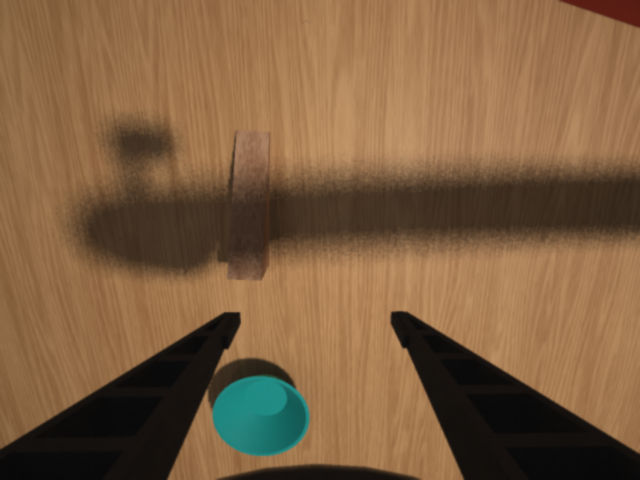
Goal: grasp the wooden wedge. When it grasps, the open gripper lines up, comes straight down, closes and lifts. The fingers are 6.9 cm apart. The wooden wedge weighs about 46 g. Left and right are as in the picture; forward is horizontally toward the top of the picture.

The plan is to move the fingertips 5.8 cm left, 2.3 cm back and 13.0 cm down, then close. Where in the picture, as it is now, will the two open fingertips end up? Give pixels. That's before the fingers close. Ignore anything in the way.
(214, 269) and (290, 269)

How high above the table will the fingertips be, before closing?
1.5 cm

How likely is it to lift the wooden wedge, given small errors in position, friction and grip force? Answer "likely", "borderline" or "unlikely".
borderline

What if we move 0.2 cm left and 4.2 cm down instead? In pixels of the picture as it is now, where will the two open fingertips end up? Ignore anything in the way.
(255, 282) and (370, 282)

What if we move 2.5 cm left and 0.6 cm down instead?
(190, 312) and (334, 311)

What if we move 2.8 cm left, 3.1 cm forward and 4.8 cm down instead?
(211, 230) and (327, 230)

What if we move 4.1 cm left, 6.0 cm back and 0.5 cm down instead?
(172, 418) and (304, 417)
